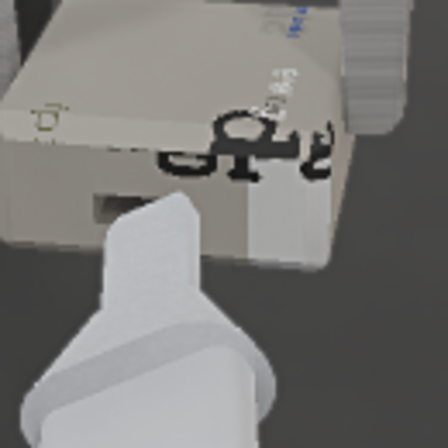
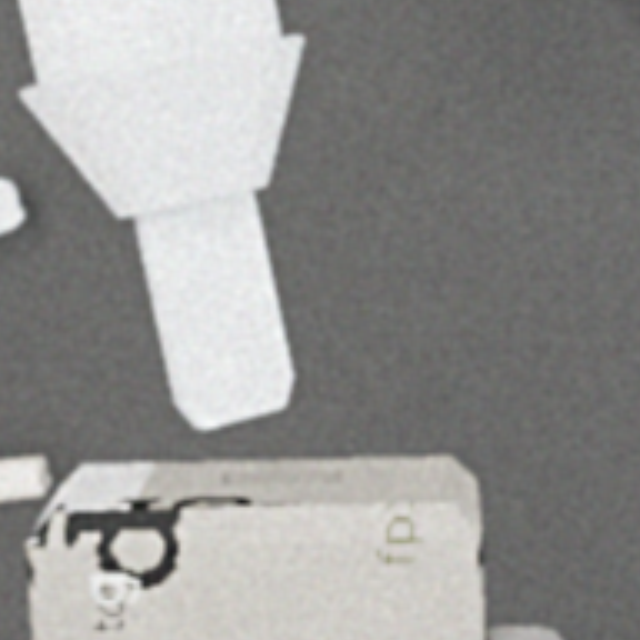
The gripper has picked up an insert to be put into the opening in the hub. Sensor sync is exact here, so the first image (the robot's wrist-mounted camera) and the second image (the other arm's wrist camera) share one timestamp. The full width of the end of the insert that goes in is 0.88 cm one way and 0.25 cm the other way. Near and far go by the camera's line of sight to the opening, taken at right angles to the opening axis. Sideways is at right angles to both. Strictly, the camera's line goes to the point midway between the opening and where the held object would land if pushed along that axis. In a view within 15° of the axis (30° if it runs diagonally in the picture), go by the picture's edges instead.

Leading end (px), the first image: x=153, y=211
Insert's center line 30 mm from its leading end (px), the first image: x=147, y=424
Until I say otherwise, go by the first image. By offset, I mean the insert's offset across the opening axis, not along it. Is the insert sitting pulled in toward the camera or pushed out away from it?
Pulled in toward the camera, 4.6 mm.
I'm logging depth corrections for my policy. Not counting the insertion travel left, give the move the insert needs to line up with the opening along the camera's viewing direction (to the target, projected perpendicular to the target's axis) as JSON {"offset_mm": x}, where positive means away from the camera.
{"offset_mm": 4.6}
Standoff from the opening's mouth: 6.2 mm
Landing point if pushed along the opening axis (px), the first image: x=165, y=180
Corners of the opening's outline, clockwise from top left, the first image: x=92, y=193, x=188, y=200, x=188, y=231, x=94, y=223
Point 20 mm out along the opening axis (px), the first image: x=95, y=322
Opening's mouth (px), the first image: x=140, y=212
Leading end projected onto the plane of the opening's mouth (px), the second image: x=243, y=493
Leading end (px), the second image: x=240, y=416
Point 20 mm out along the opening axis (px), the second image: x=271, y=231
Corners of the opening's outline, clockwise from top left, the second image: x=223, y=472, x=343, y=469, x=341, y=482, x=218, y=485
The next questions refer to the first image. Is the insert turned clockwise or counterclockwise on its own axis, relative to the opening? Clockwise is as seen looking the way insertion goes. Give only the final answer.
Counterclockwise
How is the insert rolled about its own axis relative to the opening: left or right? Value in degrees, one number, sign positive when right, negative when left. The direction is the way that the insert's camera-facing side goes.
-26
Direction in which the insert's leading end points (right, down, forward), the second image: [0.20, 0.98, 0.08]
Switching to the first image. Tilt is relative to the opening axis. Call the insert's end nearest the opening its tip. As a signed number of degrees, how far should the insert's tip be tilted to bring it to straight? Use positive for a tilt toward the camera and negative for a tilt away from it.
-2°
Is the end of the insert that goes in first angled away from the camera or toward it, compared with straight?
toward
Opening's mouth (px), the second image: x=281, y=477
